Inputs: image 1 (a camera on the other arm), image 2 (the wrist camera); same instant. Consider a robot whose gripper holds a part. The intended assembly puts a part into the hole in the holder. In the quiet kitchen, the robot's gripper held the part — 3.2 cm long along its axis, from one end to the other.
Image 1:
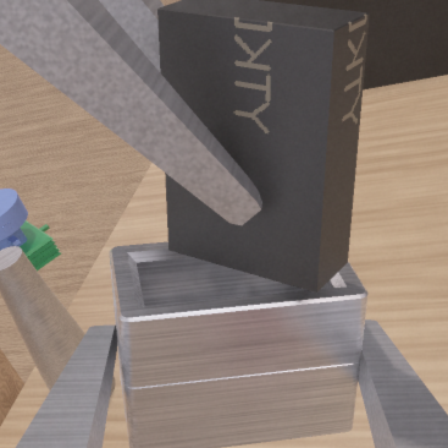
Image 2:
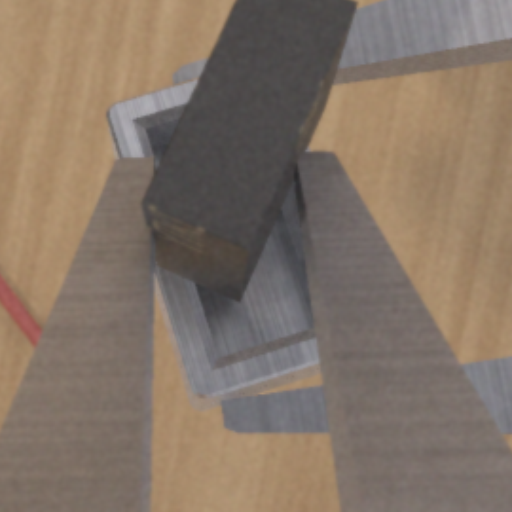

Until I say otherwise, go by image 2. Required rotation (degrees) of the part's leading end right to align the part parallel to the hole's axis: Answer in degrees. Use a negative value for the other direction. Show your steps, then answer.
Leading end at (242, 185)
30 mm back along its center line: (250, 107)
If it were straight, that would be at (259, 104)
The difference has a component of 8.8 px left
At about 12.1 px/mm, that's 8.8 / 12.1 = 0.7 mm
Its back end leans asin(0.7 / 30) = 1° that way, so its leading end points right
Answer: -1
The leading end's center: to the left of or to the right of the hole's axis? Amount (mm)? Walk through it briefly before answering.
Leading end at (242, 185), hole at (237, 221)
Gap along the axis ≈ 2.4 mm
Pushed straight in, it lands at (241, 190)
Its miss has a component of 4.4 px right
Scale that way ≈ 9.38 px/mm
Offset = 4.4 / 9.38 = 0.5 mm
Answer: right, 0.5 mm
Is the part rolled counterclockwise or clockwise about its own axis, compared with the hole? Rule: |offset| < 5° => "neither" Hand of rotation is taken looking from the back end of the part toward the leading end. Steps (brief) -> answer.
Across its leading end, its midline runs from (201, 168) to (283, 203)
Matched to the hole, that would run from (200, 199) to (284, 172)
So it's rolled about 42° clockwise
Answer: clockwise
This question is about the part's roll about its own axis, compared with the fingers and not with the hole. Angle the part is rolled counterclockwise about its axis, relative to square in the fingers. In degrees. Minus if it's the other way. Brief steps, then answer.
Across its leading end, its midline runs from (201, 168) to (283, 203)
Square in the fingers, that would run from (197, 187) to (287, 184)
So it's rolled about 26° clockwise
Answer: -26
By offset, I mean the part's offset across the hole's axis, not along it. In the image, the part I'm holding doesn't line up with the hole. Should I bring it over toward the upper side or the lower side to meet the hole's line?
lower
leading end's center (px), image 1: (256, 256)
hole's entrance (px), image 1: (233, 268)
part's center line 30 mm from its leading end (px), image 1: (261, 28)
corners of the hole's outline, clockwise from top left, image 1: (135, 255), (311, 239), (336, 283), (144, 302)
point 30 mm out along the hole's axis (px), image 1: (234, 49)
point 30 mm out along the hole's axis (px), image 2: (253, 150)
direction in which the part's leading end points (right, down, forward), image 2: [0.03, 0.26, 0.97]
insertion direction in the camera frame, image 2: [0.01, 0.26, 0.96]
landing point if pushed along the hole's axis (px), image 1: (256, 272)
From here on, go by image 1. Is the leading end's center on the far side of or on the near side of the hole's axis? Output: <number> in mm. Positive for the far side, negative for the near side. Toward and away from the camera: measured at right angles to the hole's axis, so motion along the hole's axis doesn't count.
-0.8
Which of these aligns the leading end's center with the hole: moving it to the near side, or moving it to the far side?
far side
